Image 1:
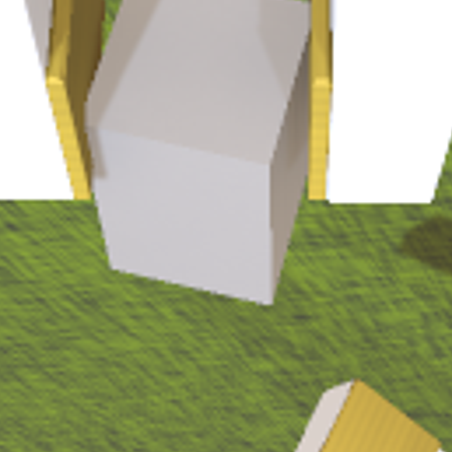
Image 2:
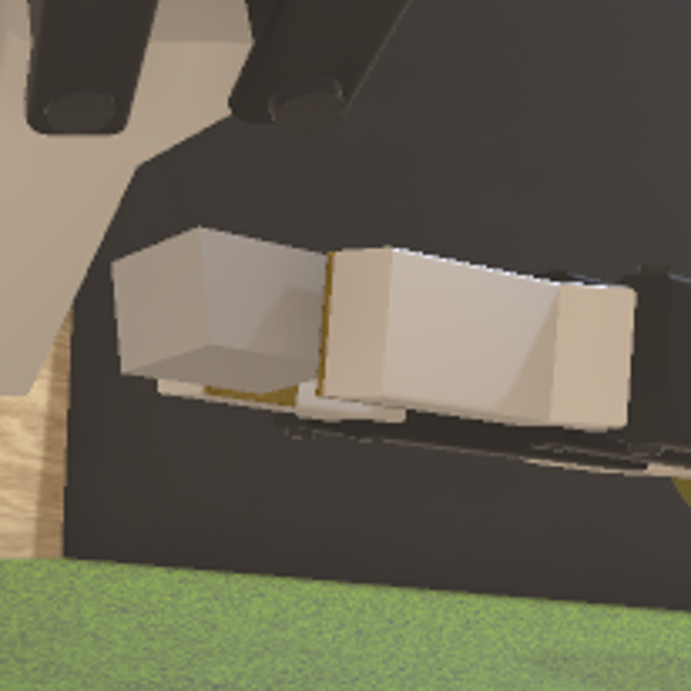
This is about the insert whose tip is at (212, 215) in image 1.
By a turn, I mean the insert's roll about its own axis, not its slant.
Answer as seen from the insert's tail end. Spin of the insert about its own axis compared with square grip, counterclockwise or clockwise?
Clockwise
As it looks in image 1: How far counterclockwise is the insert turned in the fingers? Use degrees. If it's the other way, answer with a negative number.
-14
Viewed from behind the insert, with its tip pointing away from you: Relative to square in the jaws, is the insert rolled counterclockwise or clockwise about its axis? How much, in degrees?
Clockwise, 14°
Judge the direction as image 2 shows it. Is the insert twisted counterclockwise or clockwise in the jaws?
Counterclockwise
